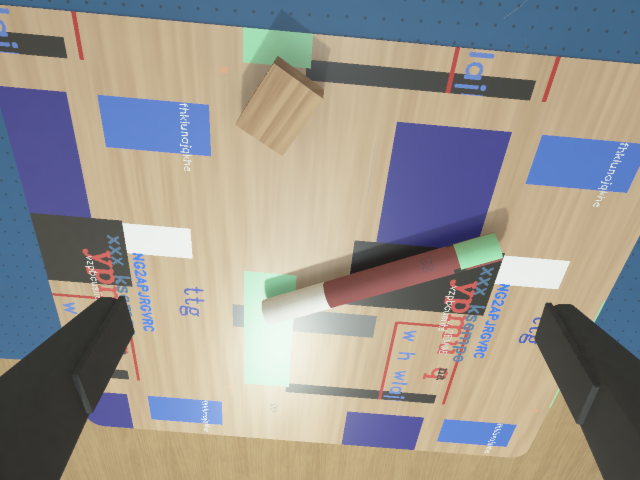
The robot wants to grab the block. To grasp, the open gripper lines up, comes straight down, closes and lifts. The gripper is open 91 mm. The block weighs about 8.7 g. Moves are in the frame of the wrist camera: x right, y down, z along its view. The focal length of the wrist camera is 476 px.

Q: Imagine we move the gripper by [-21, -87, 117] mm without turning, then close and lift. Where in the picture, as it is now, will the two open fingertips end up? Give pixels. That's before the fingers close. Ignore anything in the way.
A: [184, 90] and [378, 90]

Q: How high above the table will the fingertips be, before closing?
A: 6 mm

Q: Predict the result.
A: It's held firmly, and lifts cleanly.

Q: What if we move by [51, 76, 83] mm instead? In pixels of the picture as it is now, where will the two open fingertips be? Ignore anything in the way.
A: [341, 470] and [571, 476]

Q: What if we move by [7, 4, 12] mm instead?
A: [175, 322] and [544, 328]

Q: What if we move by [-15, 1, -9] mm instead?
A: [39, 325] and [483, 332]

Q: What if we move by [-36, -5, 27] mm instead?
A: [41, 281] and [364, 286]

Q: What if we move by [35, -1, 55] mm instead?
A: [298, 284] and [569, 288]
